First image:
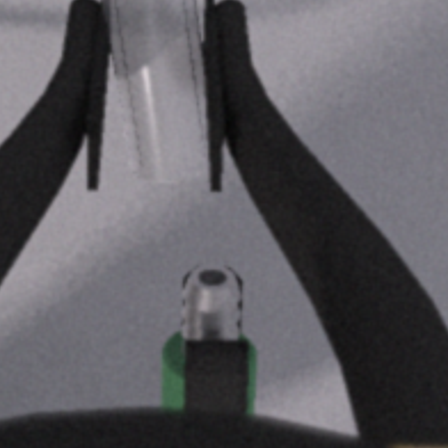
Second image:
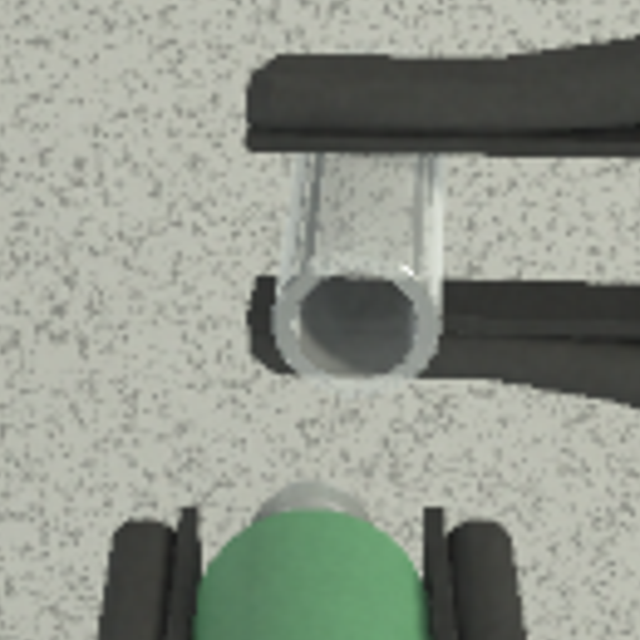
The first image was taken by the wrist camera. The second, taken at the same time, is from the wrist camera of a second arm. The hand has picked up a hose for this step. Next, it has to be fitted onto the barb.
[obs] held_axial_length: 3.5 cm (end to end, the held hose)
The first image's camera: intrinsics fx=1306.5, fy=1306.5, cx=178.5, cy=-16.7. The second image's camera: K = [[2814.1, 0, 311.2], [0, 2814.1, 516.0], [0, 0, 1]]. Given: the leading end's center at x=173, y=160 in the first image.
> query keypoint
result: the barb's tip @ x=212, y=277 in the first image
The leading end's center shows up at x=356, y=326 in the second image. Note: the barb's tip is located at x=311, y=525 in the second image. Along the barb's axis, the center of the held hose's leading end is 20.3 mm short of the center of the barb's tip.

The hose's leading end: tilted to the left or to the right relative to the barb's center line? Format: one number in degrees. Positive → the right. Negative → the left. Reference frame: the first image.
8

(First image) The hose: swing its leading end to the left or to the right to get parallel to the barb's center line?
left

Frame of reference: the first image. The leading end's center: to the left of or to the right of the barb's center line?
left

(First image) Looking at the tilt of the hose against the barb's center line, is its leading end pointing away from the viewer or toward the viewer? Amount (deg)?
away, 4°

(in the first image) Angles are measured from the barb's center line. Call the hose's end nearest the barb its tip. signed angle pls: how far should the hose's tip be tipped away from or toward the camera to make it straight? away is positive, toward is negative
-4°

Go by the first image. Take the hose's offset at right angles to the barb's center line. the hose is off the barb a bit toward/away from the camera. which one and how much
toward, 3.3 mm

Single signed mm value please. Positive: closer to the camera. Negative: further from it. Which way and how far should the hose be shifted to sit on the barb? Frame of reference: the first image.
-3.3
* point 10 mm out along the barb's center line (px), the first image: x=214, y=215
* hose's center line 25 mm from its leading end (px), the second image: x=369, y=169
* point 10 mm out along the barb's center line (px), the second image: x=311, y=463
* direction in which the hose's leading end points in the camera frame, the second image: [-0.06, 0.54, -0.84]
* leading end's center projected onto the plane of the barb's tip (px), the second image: x=360, y=439
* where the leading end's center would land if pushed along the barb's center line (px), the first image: x=170, y=289

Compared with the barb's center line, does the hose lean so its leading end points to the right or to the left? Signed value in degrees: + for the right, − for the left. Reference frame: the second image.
-3

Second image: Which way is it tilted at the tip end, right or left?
left
